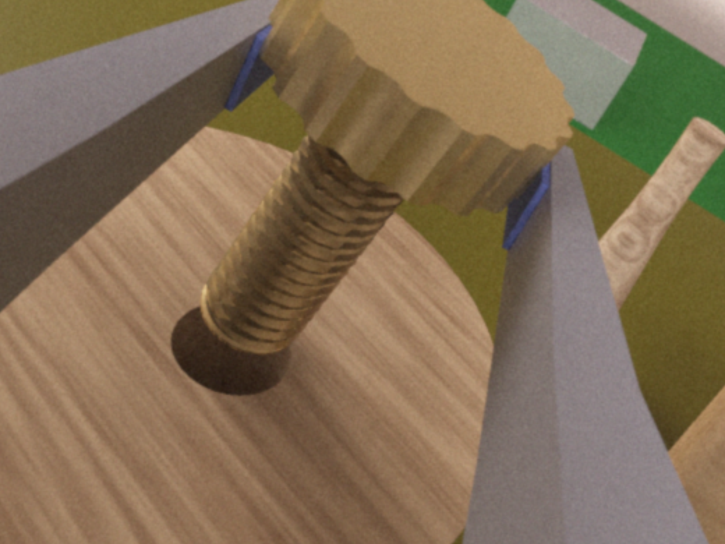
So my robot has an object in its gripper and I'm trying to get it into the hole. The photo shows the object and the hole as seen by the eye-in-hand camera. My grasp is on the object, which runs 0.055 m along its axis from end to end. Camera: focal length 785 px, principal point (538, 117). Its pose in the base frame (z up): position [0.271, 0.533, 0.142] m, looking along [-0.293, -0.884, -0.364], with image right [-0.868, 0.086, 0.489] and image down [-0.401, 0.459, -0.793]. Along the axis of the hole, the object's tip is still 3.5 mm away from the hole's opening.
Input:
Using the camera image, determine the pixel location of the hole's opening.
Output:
(233, 346)
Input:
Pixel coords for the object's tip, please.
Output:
(250, 312)
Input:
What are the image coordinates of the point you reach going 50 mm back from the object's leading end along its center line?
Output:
(427, 68)
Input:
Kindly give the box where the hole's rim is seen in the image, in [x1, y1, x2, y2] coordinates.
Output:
[171, 302, 291, 395]
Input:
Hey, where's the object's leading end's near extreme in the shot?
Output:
(232, 347)
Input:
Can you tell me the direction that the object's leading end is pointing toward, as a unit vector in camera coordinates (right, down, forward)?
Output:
[-0.59, 0.71, 0.39]
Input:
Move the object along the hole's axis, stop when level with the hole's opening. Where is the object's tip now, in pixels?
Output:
(241, 328)
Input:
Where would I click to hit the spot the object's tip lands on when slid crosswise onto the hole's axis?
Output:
(241, 330)
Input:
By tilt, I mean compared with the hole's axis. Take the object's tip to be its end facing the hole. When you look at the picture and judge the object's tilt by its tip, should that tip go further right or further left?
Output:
The tip should go further right.
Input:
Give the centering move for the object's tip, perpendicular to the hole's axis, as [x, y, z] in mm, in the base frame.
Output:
[0.3, 3.9, 0.0]
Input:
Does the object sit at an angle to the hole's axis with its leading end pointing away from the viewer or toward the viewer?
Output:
Away
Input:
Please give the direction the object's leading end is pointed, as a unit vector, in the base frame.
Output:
[0.11, -0.07, -0.99]
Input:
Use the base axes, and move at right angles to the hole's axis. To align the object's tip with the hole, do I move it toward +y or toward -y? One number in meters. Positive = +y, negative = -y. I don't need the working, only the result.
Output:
0.0039
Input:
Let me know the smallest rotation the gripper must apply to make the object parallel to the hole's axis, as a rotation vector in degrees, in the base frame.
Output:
[4, 6, 0]
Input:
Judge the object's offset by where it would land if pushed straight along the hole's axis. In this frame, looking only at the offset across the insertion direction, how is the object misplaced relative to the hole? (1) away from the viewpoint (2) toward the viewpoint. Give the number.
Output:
1
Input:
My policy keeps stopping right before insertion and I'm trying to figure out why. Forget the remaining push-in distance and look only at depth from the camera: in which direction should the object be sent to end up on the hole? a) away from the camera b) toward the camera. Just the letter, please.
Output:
b
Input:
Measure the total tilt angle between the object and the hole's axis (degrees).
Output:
8°
